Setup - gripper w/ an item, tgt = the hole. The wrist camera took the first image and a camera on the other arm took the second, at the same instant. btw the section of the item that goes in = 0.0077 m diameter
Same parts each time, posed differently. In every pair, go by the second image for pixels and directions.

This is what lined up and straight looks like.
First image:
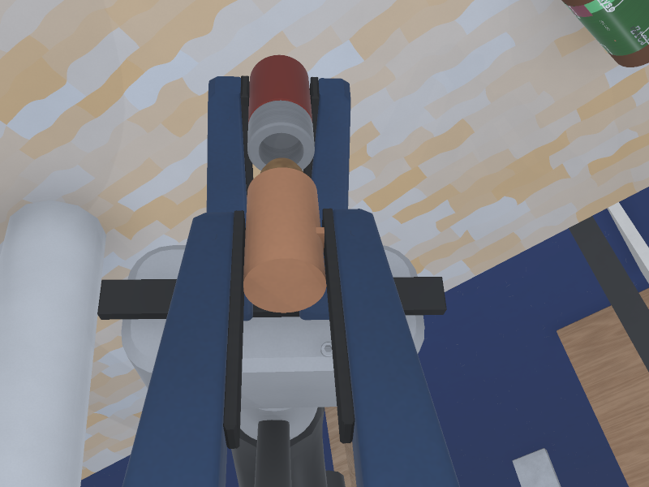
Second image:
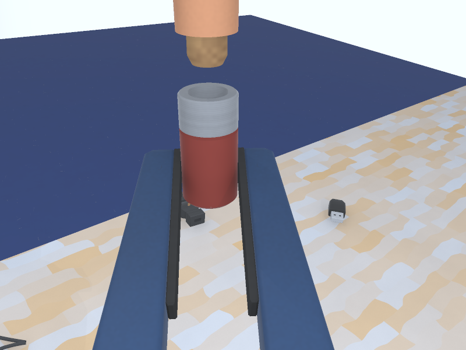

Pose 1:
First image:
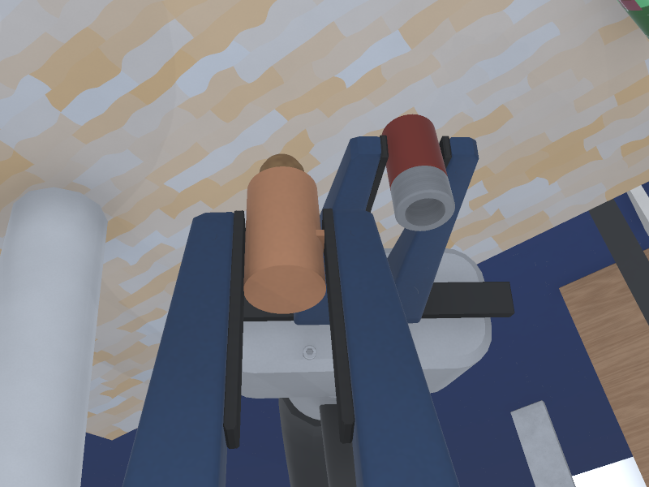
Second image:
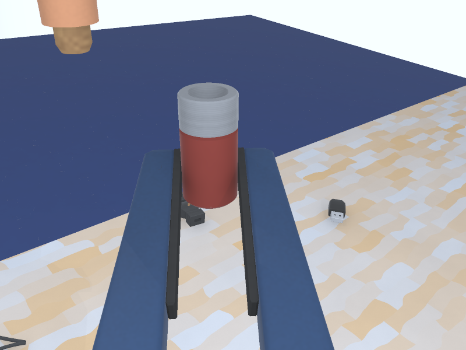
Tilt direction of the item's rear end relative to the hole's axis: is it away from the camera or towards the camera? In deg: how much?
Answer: 0°

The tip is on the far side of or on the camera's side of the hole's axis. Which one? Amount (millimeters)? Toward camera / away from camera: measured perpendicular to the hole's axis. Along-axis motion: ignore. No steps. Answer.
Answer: 20 mm to the far side

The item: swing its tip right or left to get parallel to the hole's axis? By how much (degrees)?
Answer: 0°

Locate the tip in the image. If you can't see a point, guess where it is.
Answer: (75, 50)

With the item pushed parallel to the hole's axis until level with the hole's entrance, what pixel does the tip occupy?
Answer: (78, 69)

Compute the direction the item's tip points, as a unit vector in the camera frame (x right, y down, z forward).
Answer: [-0.01, 0.87, 0.49]

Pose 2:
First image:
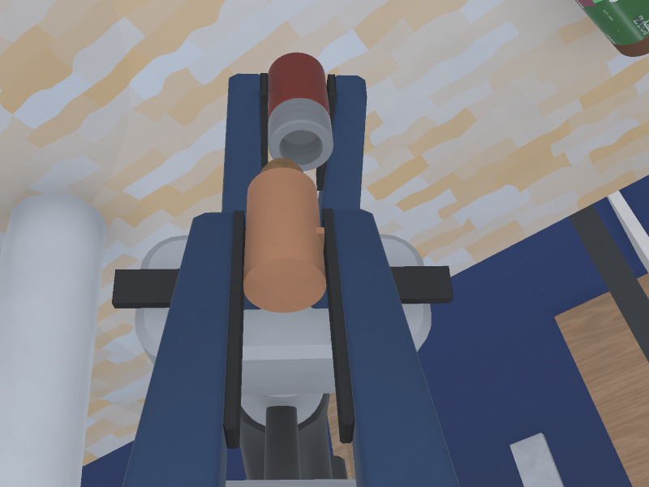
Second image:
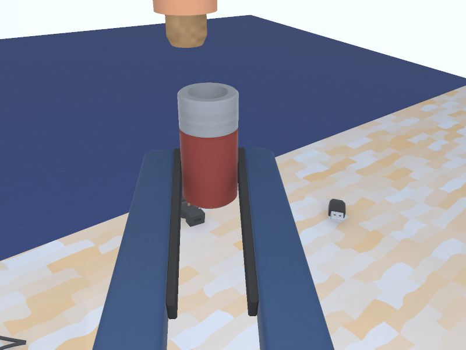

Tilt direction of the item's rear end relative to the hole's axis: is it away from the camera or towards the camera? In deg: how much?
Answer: 1° away

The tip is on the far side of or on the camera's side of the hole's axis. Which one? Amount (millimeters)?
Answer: 2 mm to the far side

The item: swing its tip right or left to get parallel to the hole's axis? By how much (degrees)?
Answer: 0°

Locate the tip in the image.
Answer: (187, 44)

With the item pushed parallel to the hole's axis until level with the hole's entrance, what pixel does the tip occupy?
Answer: (189, 88)

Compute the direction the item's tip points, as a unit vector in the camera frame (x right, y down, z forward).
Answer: [0.00, 0.88, 0.47]

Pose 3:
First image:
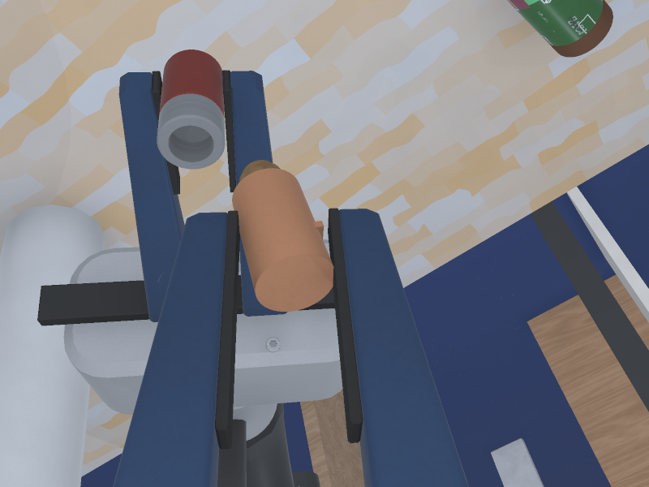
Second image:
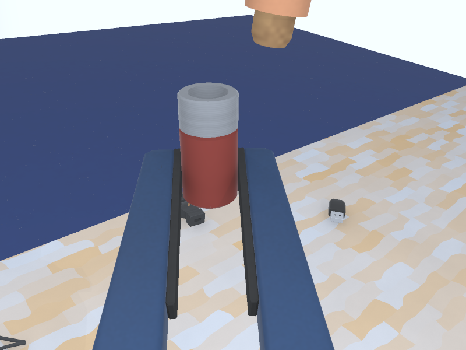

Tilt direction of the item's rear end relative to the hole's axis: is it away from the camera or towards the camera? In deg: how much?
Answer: 2° away

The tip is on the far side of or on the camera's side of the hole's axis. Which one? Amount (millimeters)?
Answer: 1 mm to the far side

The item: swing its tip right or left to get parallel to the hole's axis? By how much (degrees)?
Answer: 9° right

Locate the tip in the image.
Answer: (269, 43)

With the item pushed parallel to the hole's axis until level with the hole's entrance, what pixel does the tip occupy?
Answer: (267, 90)

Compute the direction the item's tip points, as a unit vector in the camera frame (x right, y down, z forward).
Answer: [-0.15, 0.87, 0.46]

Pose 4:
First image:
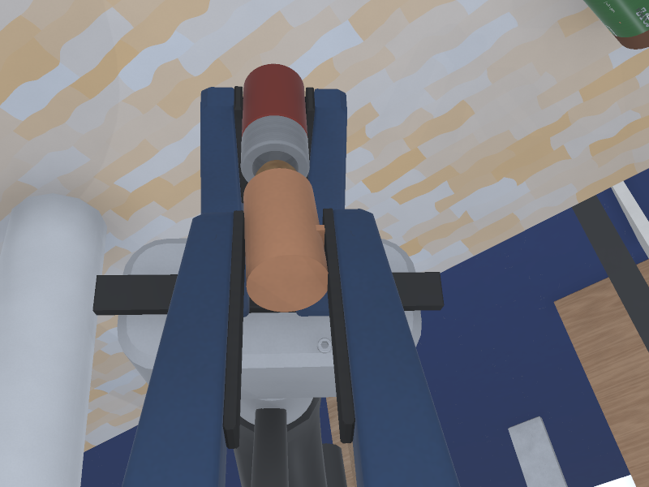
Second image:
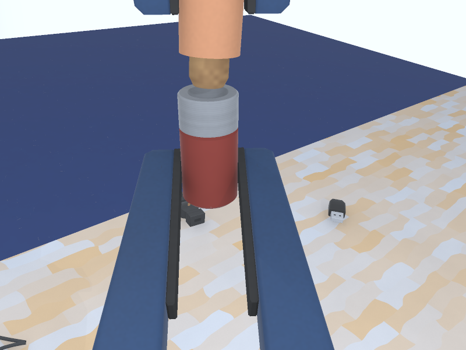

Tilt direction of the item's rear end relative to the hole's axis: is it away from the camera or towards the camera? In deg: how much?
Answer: 5° away

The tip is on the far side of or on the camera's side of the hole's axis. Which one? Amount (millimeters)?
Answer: 0 mm

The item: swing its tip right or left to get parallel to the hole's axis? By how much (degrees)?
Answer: 3° right

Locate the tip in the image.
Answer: (208, 85)

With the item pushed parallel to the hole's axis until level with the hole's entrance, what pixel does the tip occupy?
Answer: (208, 91)

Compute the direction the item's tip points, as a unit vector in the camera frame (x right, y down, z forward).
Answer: [-0.06, 0.91, 0.41]

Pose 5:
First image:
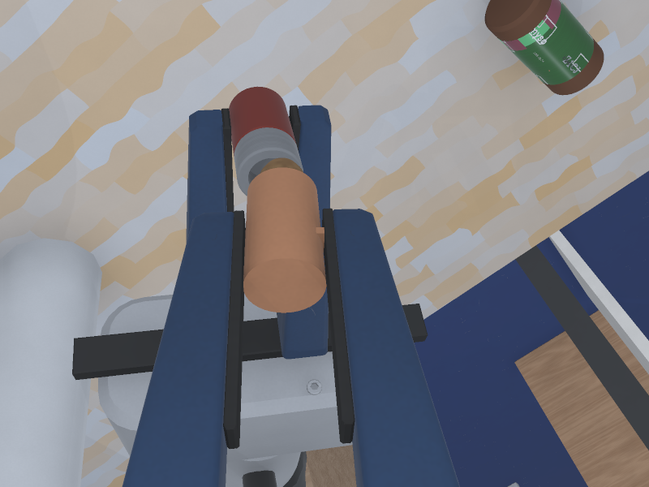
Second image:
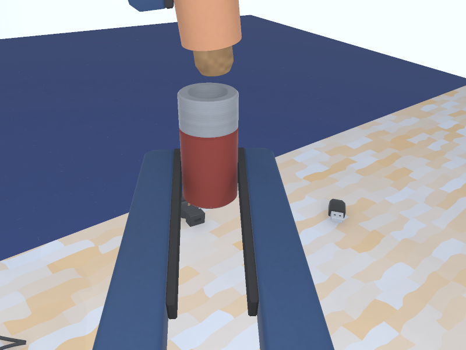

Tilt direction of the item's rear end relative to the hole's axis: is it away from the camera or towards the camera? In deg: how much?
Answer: 5° towards

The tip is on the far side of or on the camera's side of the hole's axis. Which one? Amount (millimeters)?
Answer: 3 mm to the far side

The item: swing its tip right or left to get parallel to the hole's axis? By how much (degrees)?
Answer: 6° left

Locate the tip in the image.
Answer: (215, 70)

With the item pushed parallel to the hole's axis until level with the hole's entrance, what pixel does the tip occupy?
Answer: (215, 86)

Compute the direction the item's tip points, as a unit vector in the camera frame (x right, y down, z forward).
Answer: [0.10, 0.82, 0.57]
